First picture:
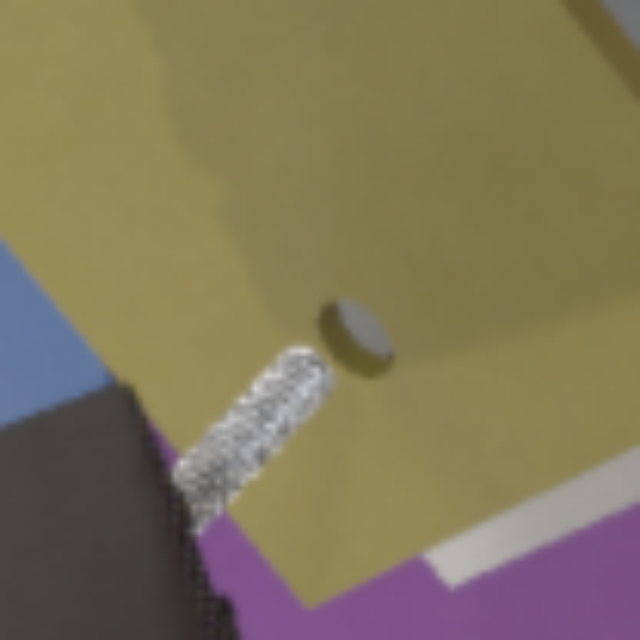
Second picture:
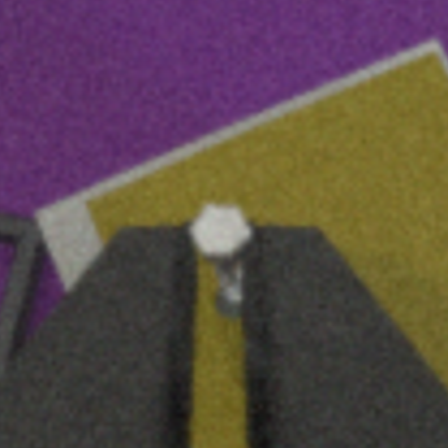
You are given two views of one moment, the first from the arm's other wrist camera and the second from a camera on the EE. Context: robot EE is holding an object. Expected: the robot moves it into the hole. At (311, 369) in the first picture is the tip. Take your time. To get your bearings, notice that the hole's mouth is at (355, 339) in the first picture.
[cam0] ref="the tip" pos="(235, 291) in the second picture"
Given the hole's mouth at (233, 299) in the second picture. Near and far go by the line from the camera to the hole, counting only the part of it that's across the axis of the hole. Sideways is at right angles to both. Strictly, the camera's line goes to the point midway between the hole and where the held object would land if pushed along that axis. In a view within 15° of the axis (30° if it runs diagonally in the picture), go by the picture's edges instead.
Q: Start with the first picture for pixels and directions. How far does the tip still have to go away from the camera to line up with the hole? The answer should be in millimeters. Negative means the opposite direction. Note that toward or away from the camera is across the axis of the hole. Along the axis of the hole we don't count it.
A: 0.0
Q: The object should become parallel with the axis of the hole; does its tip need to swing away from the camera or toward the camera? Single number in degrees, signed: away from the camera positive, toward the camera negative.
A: 1
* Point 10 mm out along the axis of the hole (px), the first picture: (233, 454)
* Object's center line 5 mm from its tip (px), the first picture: (252, 431)
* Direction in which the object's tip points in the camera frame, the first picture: [0.60, -0.64, 0.48]
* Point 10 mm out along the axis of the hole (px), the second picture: (231, 277)
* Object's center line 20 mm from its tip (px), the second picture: (221, 239)
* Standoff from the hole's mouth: 3.2 mm
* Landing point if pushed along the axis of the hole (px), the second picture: (236, 297)
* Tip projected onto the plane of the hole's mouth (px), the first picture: (349, 333)
